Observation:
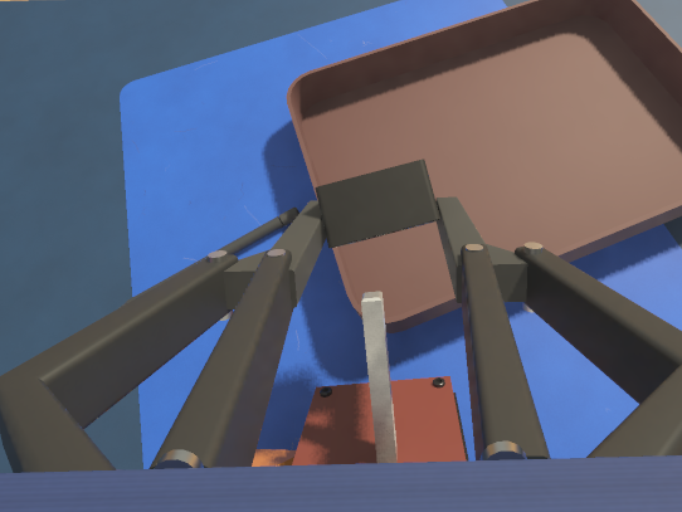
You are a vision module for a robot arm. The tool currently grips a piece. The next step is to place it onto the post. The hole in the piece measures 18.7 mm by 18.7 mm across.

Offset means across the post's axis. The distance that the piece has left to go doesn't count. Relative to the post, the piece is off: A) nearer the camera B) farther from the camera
B
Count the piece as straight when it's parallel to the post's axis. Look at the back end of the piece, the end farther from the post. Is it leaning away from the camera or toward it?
Away
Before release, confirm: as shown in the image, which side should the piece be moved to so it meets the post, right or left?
Left
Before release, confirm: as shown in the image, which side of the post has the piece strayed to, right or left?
Right
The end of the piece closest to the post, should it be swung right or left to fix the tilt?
It should be swung left.
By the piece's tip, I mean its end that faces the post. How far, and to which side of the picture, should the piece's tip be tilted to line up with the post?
8.4° to the left
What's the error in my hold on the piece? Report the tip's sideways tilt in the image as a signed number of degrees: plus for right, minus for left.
8.4°
